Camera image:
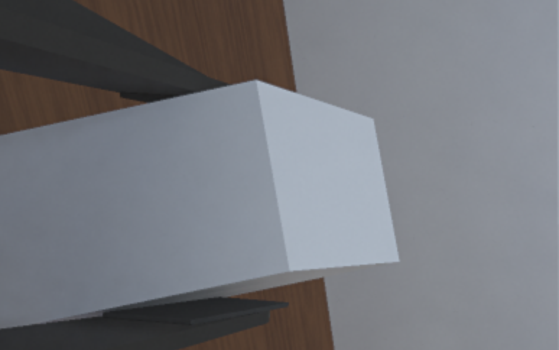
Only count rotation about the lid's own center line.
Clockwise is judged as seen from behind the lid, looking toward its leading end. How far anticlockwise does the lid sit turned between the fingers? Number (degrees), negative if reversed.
+16
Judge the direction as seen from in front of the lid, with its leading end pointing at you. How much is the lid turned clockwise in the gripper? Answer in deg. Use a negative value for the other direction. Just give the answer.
+16
